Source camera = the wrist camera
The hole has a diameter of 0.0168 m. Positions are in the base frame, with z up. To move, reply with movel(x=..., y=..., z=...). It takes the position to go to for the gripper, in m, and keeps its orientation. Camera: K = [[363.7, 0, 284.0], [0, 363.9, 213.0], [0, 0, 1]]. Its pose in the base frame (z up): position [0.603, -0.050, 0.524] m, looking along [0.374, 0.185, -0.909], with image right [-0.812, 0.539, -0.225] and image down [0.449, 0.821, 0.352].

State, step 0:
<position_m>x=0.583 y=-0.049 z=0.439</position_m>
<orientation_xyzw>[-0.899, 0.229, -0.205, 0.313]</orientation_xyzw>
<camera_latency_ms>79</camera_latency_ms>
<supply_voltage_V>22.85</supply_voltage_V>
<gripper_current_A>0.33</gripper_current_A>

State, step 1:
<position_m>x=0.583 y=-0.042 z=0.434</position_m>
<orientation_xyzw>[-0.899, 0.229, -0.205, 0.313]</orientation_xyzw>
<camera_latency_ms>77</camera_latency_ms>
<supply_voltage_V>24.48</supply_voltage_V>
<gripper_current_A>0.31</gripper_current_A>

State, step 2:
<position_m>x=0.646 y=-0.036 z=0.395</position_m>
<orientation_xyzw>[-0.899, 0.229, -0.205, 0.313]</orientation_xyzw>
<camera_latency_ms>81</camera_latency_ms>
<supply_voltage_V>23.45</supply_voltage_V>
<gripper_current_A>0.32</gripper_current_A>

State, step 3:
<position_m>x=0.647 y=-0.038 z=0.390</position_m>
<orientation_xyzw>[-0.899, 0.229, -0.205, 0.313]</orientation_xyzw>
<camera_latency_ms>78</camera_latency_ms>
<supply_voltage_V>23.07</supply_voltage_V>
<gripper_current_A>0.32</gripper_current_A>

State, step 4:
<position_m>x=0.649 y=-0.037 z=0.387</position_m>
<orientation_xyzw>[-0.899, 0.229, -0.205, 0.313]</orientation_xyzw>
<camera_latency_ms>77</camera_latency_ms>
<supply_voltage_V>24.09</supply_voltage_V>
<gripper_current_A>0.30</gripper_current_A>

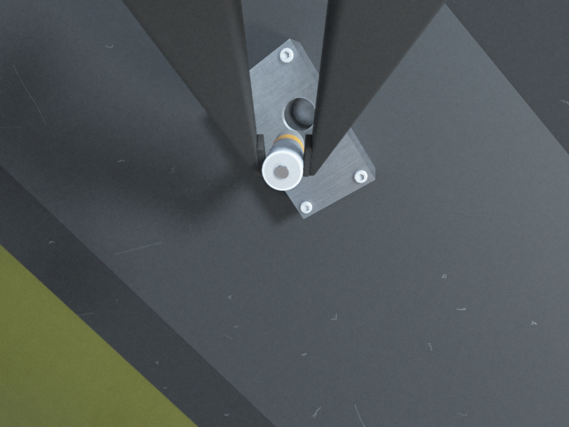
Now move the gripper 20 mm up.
movel(x=0.649, y=-0.037, z=0.407)
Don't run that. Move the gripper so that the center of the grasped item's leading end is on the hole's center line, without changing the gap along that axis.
movel(x=0.642, y=-0.046, z=0.387)
